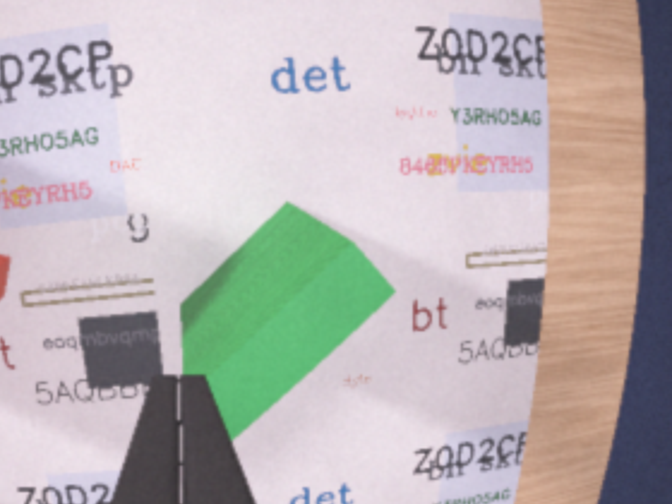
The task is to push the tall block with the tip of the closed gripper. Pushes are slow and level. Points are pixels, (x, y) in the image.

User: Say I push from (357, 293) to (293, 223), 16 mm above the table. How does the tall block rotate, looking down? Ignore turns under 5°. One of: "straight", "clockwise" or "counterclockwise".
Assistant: counterclockwise
